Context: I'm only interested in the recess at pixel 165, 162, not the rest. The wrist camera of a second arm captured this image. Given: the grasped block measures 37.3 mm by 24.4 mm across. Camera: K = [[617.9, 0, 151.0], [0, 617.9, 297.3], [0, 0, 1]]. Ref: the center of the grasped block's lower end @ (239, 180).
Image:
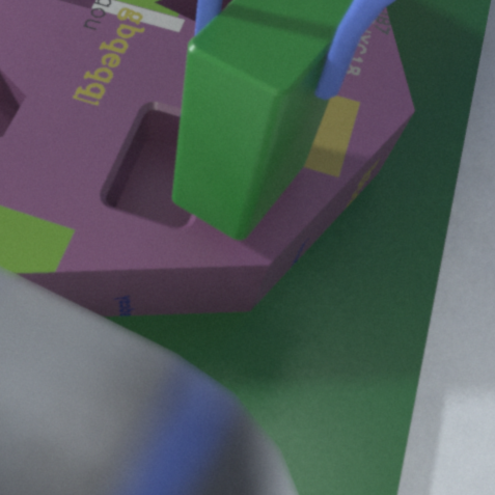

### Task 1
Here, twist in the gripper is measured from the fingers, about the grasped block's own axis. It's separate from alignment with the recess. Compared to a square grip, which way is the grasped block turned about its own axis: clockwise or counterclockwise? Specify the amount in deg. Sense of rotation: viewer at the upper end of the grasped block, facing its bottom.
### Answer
clockwise, 9°

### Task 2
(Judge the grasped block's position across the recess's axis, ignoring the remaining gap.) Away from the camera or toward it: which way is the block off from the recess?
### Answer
toward

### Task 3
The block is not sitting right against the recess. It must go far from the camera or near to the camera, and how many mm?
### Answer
Far from the camera, by 5.0 mm.

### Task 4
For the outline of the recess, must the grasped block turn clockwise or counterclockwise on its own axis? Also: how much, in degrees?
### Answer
counterclockwise, 16°

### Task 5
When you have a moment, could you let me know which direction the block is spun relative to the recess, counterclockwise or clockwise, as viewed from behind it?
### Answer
Clockwise

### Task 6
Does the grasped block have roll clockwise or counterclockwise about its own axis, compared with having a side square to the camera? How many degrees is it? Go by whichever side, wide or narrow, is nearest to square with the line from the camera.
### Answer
clockwise, 21°

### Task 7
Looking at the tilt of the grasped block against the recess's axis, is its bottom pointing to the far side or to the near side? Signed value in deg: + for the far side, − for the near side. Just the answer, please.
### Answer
-4

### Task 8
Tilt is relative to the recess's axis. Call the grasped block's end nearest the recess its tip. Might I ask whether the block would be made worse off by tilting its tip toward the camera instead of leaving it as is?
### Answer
Yes
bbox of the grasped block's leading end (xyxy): [172, 126, 304, 242]
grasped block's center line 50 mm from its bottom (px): (276, 32)
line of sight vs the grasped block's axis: 40°
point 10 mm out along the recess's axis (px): (167, 140)
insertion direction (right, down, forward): [-0.02, 0.41, 0.91]
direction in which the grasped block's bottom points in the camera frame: [-0.03, 0.48, 0.88]
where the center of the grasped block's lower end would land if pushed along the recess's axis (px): (238, 186)
